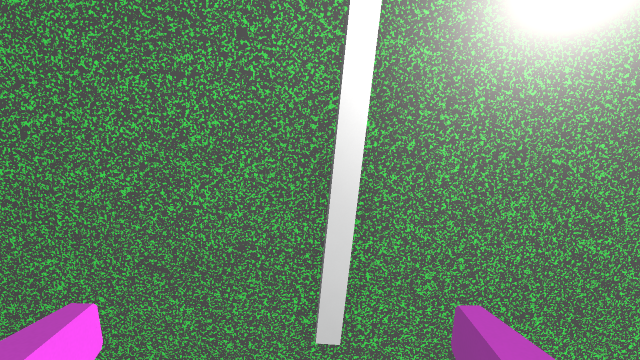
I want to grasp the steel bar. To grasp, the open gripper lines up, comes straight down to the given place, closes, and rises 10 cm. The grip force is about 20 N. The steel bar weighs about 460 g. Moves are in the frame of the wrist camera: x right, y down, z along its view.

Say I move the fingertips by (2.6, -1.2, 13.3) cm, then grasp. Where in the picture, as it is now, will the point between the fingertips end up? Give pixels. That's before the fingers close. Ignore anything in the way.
(341, 226)

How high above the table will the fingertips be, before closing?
0.3 cm

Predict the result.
It's held firmly, and lifts cleanly.

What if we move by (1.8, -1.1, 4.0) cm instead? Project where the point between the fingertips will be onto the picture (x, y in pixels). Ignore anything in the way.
(334, 257)

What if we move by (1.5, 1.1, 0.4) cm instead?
(328, 356)

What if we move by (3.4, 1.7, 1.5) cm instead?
(386, 358)
